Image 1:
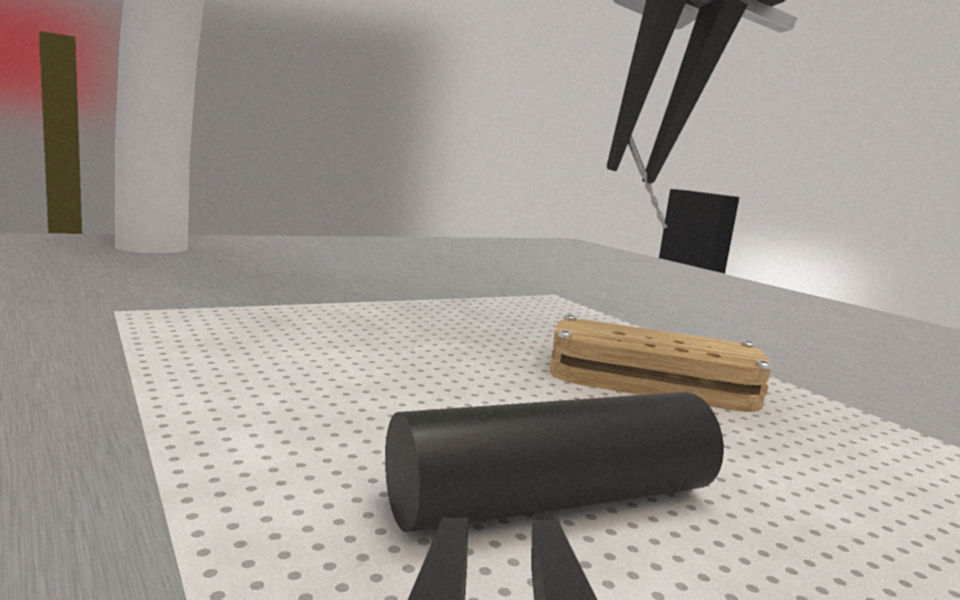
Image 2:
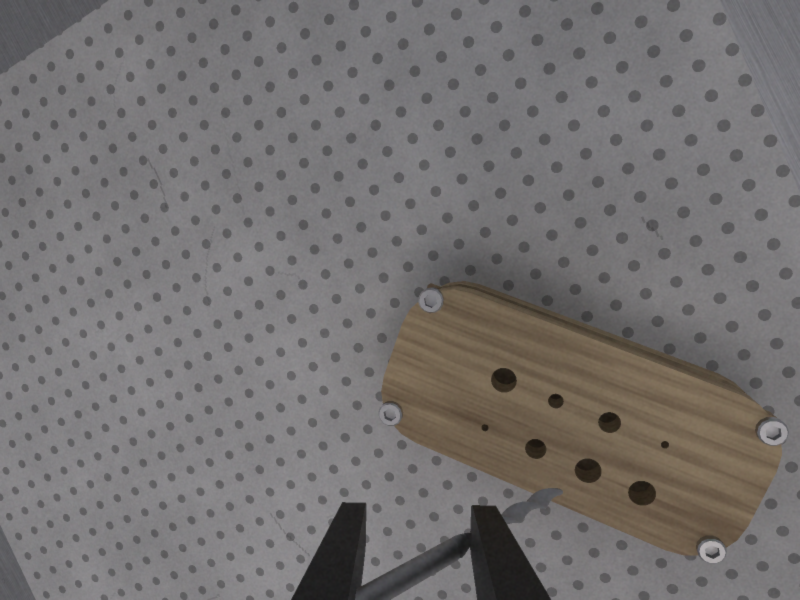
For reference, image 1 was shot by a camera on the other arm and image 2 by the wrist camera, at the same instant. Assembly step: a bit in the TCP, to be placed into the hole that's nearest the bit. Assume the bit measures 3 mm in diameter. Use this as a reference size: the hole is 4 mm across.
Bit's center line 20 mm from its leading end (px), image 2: (487, 530)
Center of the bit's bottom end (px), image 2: (555, 491)
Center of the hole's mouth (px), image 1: (648, 337)
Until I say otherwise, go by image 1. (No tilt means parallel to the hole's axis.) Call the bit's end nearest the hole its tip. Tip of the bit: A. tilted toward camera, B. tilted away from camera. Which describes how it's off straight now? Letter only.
B
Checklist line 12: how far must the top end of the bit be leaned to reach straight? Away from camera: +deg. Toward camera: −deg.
11°
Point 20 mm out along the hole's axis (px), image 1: (655, 298)
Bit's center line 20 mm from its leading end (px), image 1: (649, 188)
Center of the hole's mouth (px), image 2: (555, 401)
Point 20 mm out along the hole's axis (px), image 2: (557, 427)
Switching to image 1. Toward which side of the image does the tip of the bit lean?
Right
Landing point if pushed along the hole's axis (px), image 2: (552, 399)
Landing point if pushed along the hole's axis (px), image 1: (646, 337)
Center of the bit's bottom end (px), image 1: (664, 227)
